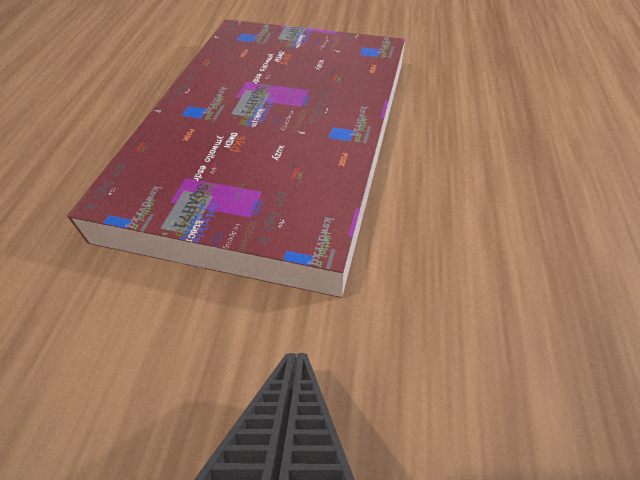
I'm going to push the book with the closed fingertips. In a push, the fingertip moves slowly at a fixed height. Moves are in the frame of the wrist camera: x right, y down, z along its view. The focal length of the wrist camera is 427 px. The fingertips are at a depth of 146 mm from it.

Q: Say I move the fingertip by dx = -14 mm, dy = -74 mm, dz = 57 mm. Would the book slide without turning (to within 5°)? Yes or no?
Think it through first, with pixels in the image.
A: The push goes from [296, 374] to [274, 180].
In the image, it goes mostly up.
The center of mass is at [269, 125]. Projected to the push's height, it's at [268, 118].
The push's line passes through the center of mass.
Pushing up, through the center of mass, slides it with almost no turn.
Answer: Yes

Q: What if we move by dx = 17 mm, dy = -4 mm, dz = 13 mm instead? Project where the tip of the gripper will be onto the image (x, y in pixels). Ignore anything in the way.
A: [345, 353]

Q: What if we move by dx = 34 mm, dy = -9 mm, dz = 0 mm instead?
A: [397, 348]

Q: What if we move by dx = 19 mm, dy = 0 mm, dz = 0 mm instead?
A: [352, 374]
